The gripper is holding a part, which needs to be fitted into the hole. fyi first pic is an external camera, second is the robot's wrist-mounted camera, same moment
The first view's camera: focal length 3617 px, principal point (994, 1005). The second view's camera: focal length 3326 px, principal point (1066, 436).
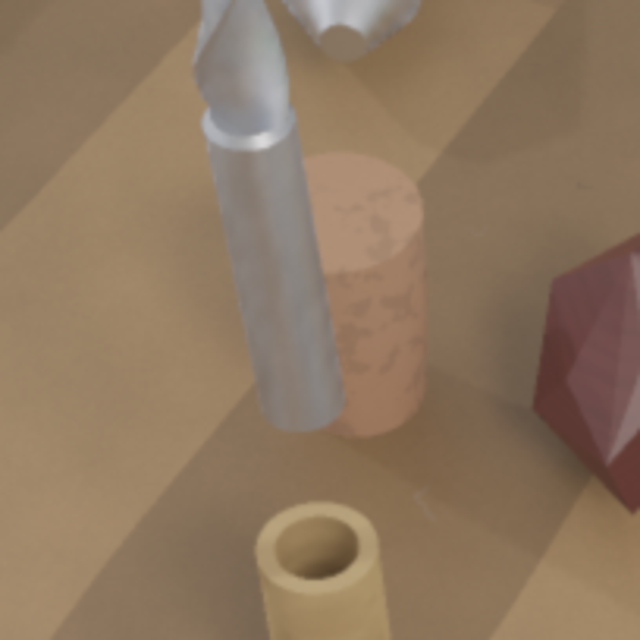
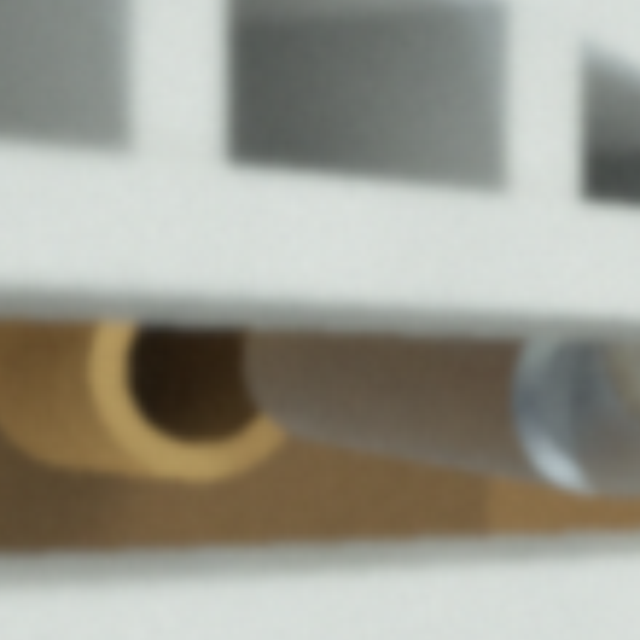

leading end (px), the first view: (303, 407)
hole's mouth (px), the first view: (317, 547)
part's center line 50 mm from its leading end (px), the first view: (235, 50)
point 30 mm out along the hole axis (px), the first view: (289, 366)
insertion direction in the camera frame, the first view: [-0.05, 0.57, 0.82]
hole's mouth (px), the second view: (200, 369)
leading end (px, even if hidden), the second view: (317, 358)
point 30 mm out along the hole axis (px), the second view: (368, 371)
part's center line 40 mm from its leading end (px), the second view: (594, 394)
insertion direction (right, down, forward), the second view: [-0.54, -0.02, 0.84]
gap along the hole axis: 23.2 mm
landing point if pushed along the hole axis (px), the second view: (192, 358)
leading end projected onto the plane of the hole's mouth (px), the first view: (324, 546)
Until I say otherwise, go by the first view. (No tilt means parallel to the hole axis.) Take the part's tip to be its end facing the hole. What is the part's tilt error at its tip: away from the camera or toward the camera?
The tip is off by 2° toward the camera.
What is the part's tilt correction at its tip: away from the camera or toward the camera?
The tip needs 2° away from the camera.
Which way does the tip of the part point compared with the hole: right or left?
Right
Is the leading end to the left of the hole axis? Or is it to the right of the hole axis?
right
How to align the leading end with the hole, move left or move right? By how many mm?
left, 0.9 mm
